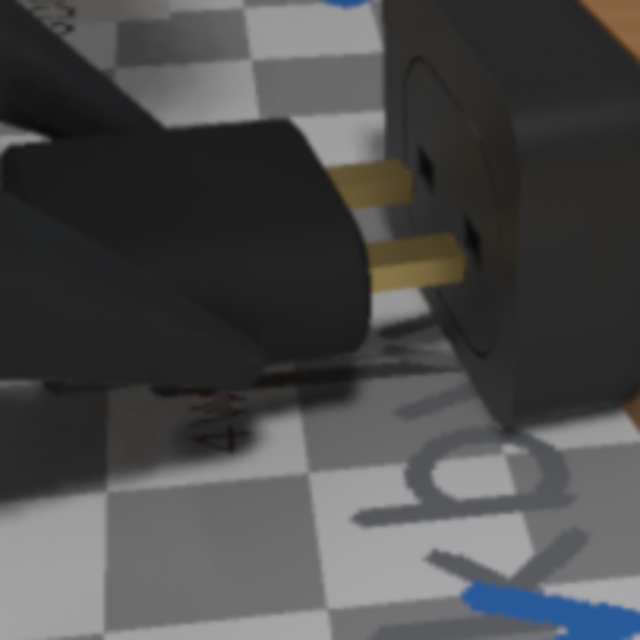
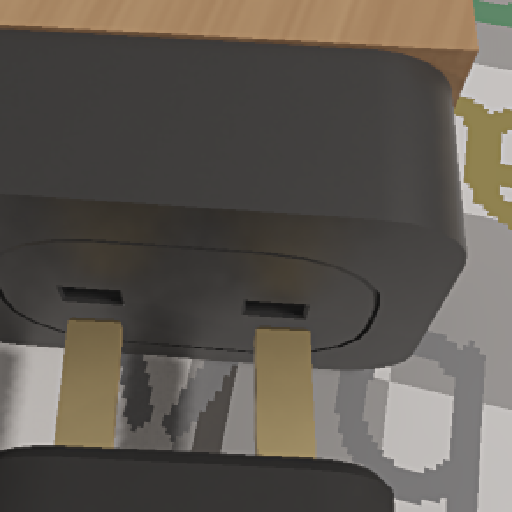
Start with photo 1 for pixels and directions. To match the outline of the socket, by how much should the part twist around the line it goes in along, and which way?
Anticlockwise, 1.7°.

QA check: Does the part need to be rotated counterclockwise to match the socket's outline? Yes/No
Yes

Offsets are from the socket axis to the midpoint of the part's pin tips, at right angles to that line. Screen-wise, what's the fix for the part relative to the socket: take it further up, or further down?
Take it further up on the screen.

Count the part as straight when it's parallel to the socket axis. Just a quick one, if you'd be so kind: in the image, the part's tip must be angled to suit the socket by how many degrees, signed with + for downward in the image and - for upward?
-1.8°

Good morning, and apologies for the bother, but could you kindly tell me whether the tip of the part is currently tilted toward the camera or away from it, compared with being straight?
Away
